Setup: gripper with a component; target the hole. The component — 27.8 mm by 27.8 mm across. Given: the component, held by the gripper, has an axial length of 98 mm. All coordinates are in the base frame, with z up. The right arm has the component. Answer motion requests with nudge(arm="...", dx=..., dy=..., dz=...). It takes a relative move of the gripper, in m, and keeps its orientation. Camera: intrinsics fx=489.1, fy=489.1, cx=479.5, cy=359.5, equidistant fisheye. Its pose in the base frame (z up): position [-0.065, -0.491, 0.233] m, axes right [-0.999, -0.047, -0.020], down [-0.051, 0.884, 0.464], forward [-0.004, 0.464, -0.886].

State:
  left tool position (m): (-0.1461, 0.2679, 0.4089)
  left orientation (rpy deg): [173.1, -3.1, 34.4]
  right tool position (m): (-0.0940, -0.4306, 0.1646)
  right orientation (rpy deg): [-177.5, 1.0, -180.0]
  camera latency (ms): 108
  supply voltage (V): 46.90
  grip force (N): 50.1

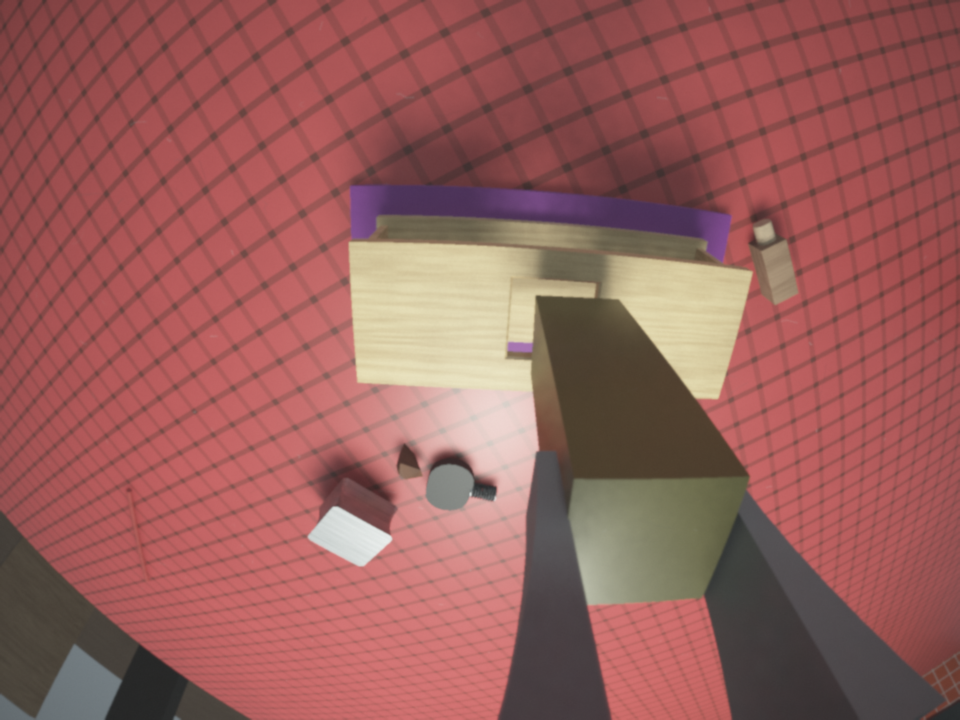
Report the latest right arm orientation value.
[-177.5, 1.0, -180.0]
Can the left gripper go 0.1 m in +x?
nudge(arm="left", dx=0.1000, dy=0.0000, dz=0.0000)
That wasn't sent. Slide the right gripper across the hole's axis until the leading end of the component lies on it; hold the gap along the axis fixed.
nudge(arm="right", dx=0.0060, dy=0.0000, dz=0.0000)
